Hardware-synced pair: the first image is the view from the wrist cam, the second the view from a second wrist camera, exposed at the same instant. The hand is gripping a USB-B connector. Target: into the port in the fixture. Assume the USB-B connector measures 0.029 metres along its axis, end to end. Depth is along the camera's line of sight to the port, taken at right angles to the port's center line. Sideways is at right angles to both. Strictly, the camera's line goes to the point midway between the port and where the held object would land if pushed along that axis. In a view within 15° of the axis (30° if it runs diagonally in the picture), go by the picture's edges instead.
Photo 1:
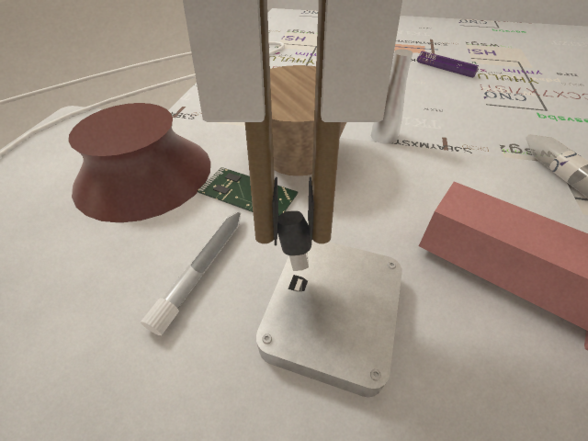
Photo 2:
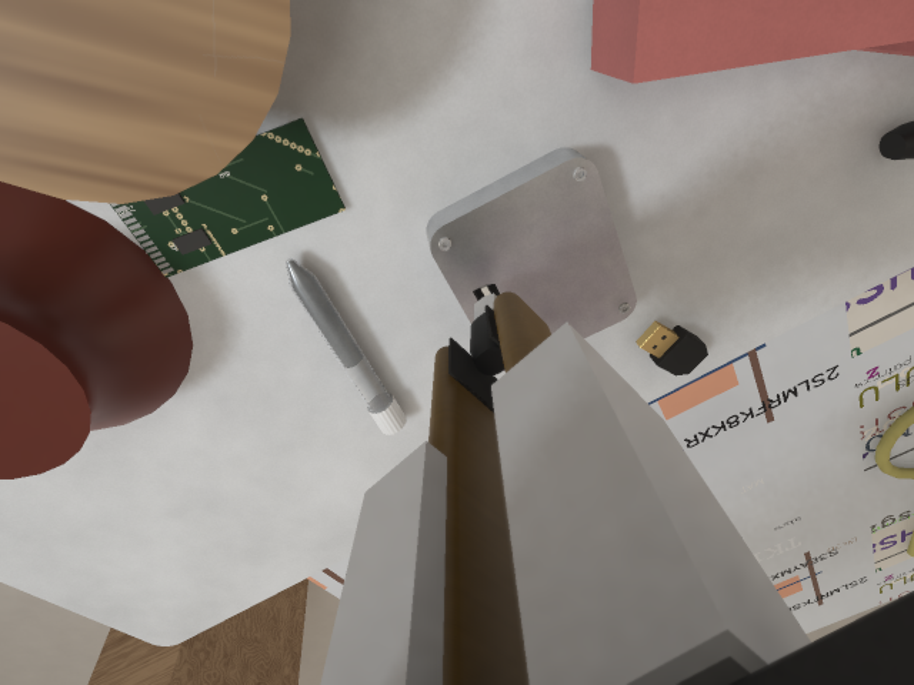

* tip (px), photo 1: (300, 264)
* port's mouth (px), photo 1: (298, 283)
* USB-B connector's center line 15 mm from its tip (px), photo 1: (295, 242)
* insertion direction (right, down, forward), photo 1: [0.01, 0.67, 0.74]
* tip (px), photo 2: (491, 305)
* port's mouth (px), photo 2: (488, 295)
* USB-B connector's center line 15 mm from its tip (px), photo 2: (492, 331)
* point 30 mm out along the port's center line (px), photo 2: (507, 344)
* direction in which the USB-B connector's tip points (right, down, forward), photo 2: [0.03, -0.59, 0.81]
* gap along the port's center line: 12 mm
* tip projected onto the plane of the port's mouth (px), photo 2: (484, 287)
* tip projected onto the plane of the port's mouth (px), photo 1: (300, 277)
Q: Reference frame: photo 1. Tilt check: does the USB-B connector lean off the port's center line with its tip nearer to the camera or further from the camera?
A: nearer
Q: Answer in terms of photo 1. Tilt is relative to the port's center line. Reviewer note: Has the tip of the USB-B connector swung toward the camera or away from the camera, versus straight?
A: The tip has swung 6° toward the camera.
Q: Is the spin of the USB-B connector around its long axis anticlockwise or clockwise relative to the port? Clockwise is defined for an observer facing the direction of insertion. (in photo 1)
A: anticlockwise
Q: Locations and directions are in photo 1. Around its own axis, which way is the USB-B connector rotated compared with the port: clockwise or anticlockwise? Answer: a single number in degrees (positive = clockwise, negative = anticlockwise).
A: -18
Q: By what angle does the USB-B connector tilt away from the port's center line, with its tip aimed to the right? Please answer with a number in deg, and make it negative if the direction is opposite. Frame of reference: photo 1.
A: 9
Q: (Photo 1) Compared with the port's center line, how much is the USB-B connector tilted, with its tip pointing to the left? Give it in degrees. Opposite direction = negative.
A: -9
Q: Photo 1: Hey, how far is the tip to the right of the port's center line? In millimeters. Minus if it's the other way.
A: 1
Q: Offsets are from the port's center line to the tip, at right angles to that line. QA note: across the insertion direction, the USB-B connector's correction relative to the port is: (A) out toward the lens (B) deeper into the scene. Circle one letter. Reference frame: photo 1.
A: A
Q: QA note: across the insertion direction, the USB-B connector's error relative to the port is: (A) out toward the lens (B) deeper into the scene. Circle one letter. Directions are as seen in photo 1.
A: B
